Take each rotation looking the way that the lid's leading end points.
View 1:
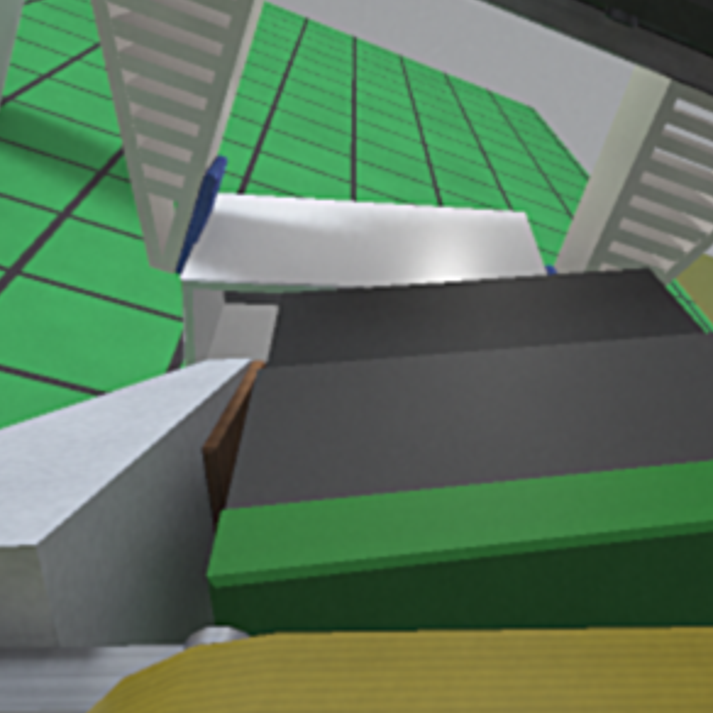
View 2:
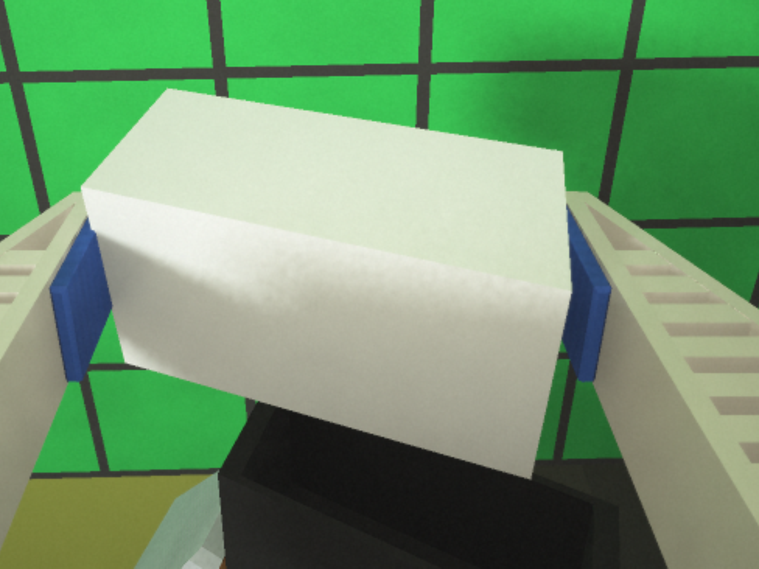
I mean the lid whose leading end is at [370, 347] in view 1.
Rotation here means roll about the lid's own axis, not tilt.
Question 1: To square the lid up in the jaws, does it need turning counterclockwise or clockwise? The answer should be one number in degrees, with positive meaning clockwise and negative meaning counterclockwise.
-16
